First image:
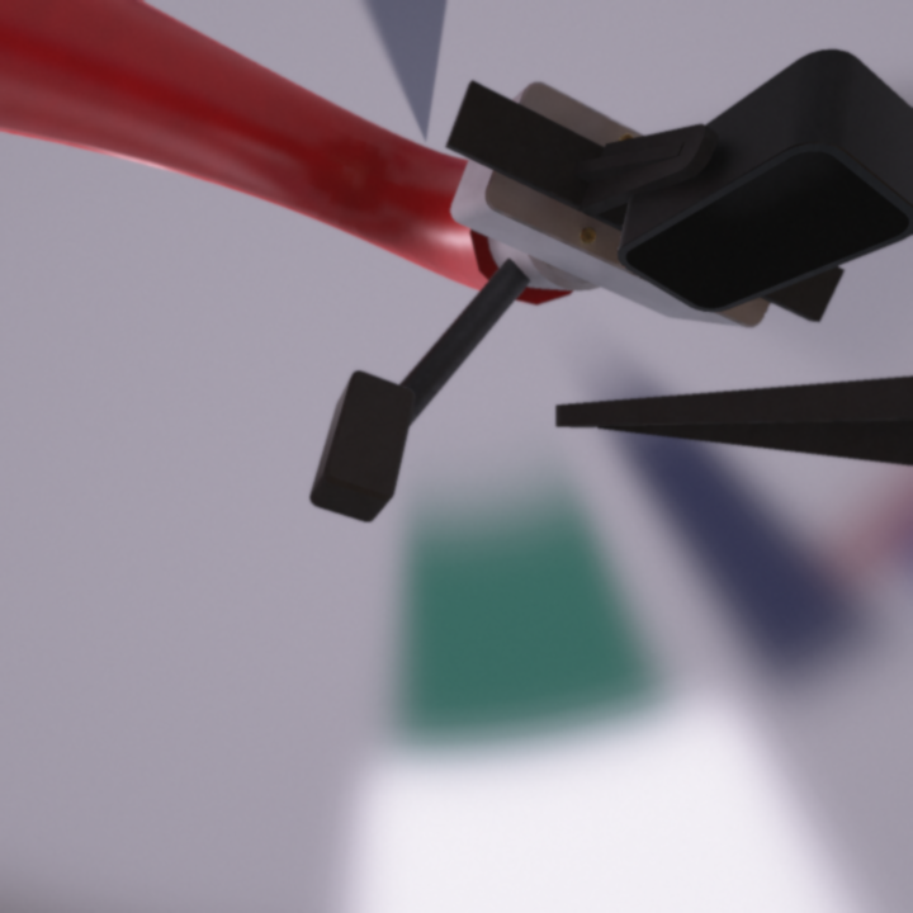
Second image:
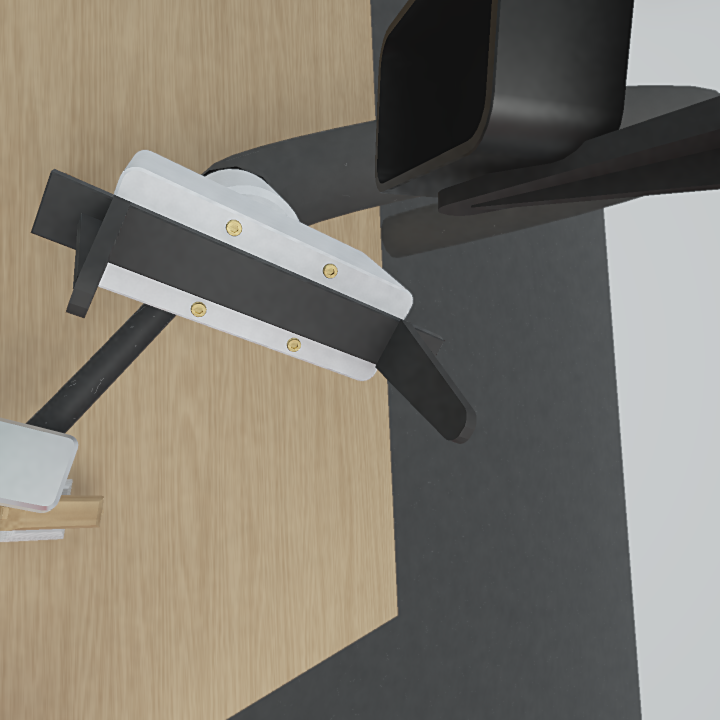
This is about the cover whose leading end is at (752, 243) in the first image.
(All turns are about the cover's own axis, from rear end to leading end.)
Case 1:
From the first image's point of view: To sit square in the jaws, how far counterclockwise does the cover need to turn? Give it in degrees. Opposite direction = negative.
8
